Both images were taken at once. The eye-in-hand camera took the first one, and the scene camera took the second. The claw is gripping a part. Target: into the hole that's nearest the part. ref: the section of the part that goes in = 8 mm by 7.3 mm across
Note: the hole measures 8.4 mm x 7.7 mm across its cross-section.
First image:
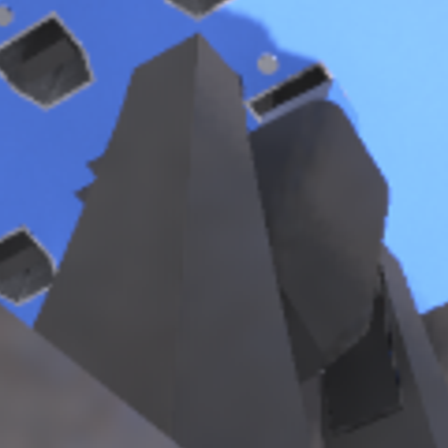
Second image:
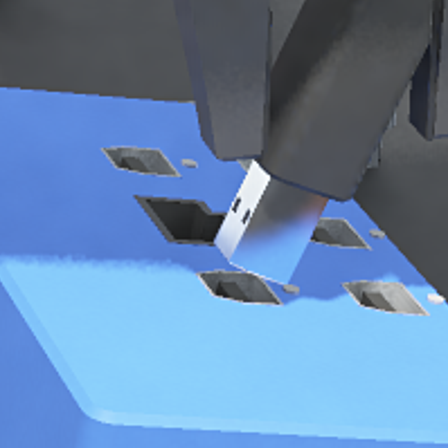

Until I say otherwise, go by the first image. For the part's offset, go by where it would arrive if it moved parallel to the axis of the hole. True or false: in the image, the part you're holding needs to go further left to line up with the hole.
True
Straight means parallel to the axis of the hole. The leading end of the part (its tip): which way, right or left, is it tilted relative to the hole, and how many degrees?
Right, 7°
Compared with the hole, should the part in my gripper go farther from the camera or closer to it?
It should go farther from the camera.
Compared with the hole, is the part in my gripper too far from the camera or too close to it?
It's too close to the camera.
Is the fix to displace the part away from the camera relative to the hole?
Yes
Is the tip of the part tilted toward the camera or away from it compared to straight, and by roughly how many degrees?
Away from the camera, 11°
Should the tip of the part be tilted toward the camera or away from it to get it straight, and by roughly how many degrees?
Toward the camera, 11°
